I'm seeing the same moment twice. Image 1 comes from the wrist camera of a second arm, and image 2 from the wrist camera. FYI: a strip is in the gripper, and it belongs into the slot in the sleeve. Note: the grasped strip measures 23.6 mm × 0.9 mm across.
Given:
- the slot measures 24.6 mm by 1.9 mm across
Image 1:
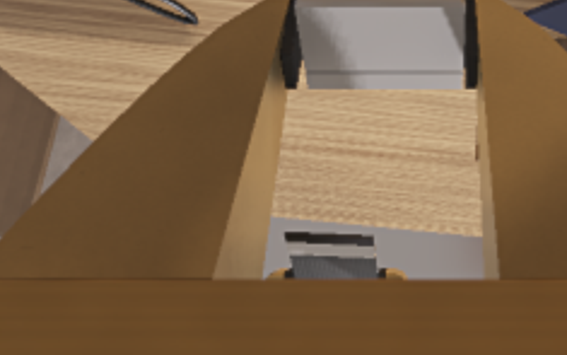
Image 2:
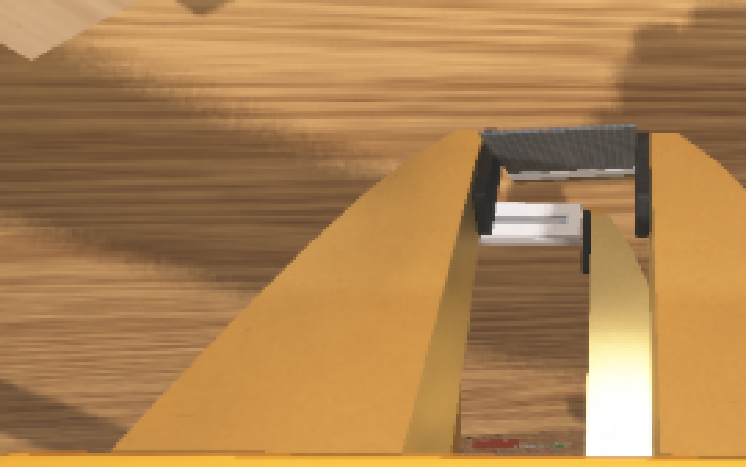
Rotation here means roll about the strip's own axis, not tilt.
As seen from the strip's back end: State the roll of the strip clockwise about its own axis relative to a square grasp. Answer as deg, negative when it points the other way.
-3
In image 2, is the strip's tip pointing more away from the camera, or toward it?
Away
